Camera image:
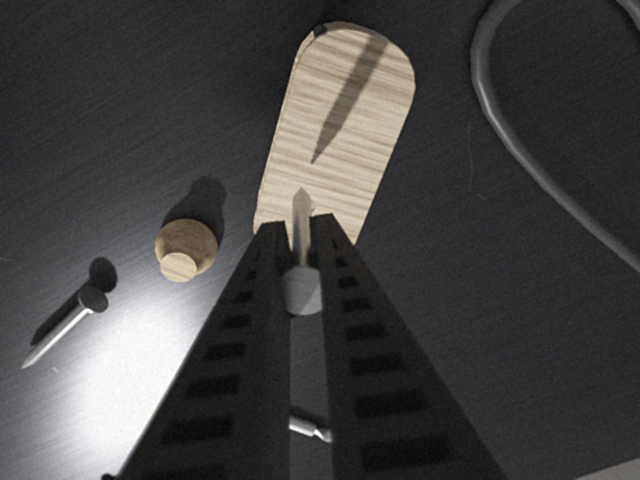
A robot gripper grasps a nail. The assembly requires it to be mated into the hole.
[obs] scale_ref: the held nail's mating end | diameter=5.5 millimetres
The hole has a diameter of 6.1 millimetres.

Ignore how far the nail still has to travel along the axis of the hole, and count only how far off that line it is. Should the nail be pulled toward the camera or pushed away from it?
pushed
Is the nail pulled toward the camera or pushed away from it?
pulled
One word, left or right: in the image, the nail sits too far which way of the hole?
left
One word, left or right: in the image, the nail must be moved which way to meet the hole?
right
